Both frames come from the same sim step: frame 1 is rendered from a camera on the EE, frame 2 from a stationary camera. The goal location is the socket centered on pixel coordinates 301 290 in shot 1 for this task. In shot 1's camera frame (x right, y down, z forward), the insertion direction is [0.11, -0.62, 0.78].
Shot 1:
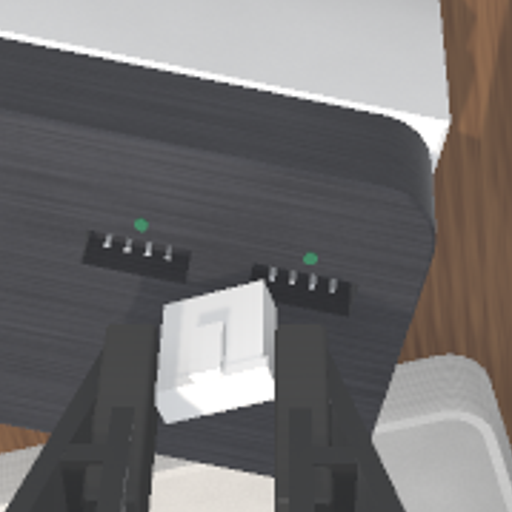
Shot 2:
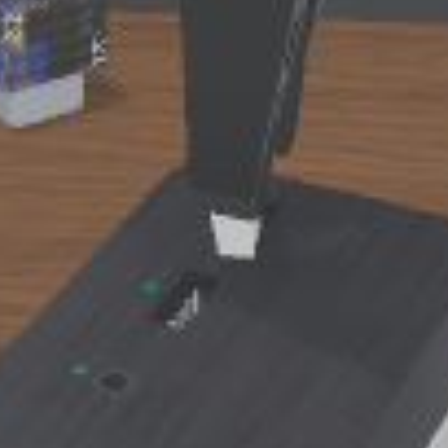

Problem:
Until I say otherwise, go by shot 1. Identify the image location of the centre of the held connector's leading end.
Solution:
(219,305)
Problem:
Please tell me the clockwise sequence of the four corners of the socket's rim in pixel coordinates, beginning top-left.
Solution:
(253,263), (359,284), (349,317), (245,296)
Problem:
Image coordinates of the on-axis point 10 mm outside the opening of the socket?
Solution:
(298,330)
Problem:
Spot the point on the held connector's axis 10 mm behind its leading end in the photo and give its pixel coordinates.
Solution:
(217,352)
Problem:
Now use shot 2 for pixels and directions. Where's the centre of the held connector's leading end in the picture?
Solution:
(231,233)
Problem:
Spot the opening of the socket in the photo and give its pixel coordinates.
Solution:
(247,223)
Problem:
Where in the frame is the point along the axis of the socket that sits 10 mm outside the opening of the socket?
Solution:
(249,170)
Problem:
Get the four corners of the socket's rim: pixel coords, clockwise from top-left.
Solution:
(249,196), (283,204), (245,250), (211,241)
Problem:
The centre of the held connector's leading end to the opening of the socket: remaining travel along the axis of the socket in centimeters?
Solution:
0.5 cm
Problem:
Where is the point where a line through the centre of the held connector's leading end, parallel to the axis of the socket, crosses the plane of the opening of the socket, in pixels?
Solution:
(230,259)
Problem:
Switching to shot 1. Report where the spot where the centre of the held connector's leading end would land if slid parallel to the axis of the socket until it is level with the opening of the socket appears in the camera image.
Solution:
(223,285)
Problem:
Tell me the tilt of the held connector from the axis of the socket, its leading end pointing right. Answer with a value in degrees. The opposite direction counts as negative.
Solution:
-3.8
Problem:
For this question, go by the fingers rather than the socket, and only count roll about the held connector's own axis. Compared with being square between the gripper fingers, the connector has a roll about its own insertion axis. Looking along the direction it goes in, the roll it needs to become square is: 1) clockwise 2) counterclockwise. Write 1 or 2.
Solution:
1
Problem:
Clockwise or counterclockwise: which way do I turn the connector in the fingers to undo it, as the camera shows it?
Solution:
clockwise
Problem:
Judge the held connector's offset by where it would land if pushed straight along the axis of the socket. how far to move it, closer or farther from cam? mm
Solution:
closer, 1 mm
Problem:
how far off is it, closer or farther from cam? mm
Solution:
farther, 1 mm
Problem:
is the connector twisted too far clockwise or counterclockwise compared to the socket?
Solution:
counterclockwise
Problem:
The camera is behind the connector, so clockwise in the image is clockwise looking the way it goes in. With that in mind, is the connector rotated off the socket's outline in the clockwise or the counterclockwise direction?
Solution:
It's rotated off in the counterclockwise direction.
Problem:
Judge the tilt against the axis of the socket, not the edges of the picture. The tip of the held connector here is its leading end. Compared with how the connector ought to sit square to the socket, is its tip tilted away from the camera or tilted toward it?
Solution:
Toward it
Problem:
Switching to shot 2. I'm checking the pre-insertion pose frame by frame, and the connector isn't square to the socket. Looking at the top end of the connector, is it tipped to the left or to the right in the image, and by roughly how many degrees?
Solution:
To the right, about 5.8°
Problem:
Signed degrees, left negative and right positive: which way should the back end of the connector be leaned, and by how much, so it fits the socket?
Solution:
-5.8°
